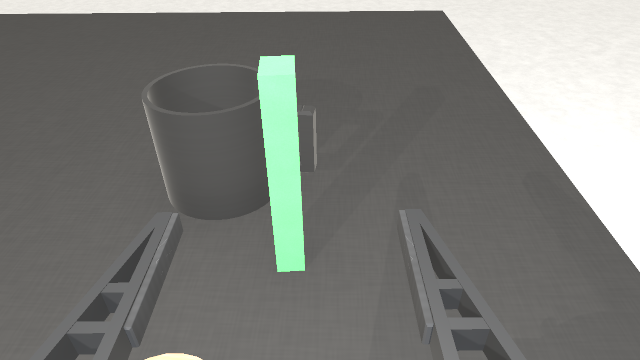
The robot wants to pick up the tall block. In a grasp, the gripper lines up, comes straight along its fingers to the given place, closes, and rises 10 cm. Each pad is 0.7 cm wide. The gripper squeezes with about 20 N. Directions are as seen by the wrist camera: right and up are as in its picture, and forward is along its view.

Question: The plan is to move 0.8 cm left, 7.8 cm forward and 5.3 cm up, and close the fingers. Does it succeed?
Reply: Yes

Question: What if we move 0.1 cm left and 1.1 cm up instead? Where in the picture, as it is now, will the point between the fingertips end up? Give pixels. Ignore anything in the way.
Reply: (284, 181)

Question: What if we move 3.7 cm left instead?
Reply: (161, 219)
